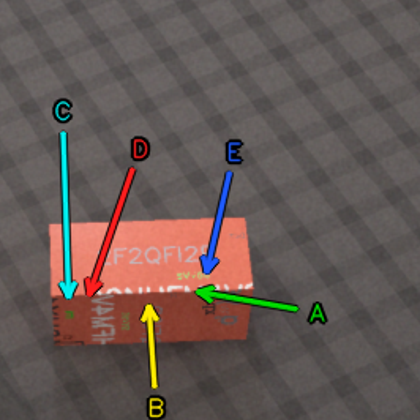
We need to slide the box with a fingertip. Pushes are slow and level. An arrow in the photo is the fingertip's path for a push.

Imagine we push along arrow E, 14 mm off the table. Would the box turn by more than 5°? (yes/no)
yes

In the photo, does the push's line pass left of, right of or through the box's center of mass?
Right of it

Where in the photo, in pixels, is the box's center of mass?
(148, 282)

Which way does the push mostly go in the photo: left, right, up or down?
down

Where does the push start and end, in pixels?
From (229, 173) to (206, 271)
